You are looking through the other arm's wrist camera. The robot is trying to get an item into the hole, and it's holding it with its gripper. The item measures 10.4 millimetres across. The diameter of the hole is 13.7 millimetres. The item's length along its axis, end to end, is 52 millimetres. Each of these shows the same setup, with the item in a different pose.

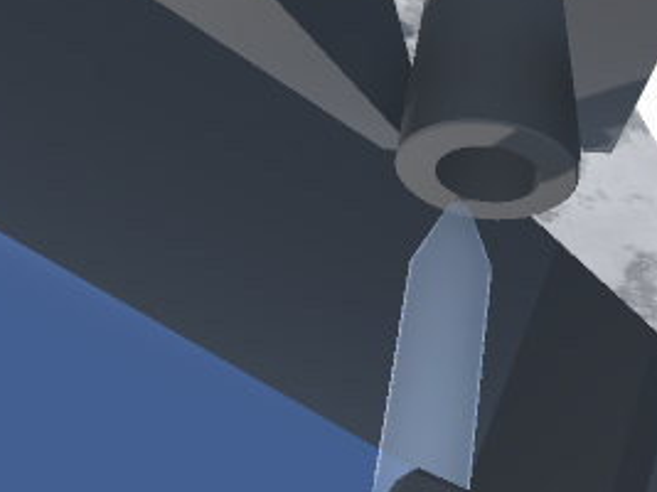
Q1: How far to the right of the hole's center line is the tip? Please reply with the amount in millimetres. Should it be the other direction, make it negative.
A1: -3.3
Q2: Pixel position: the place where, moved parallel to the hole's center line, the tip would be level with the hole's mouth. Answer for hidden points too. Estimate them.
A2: (459, 199)

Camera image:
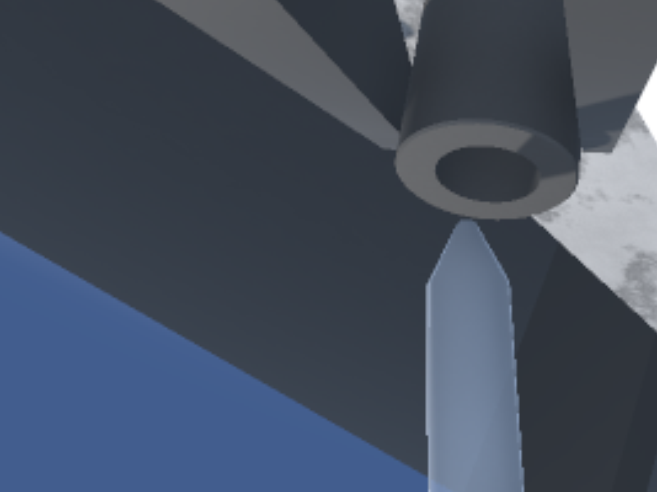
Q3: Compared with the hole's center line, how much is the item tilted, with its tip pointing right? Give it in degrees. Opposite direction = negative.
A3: -8
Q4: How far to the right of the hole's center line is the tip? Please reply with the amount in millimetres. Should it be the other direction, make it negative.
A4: -2.1
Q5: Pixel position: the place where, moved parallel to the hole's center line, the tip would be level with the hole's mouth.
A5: (469, 197)

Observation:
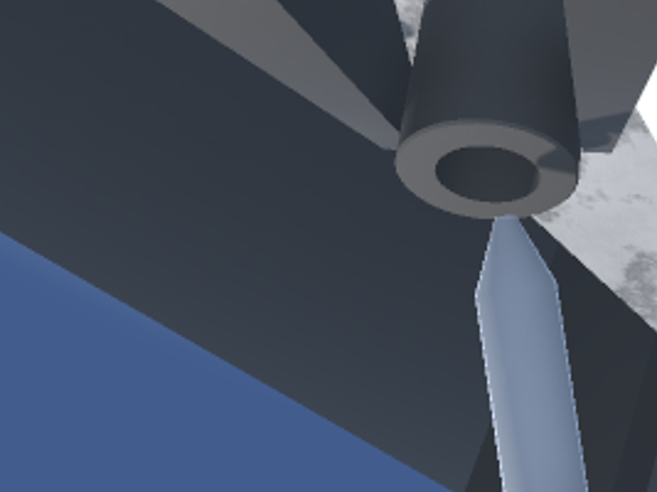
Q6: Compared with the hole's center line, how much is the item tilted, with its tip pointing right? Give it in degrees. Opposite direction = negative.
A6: -14
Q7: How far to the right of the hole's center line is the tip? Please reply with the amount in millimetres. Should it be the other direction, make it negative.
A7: 2.7
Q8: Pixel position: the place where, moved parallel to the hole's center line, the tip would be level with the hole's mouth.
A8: (508, 180)

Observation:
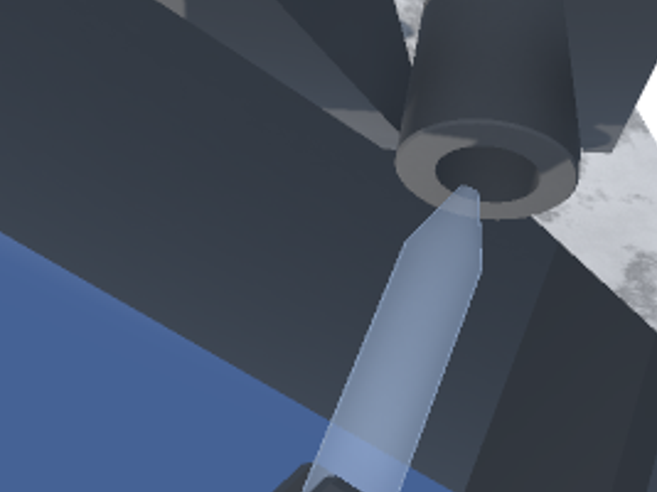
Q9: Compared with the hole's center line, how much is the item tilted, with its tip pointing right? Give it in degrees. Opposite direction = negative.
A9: 14
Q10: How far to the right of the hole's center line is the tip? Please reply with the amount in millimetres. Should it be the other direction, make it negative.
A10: -2.2
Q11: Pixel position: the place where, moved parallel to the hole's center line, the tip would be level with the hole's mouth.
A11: (470, 183)
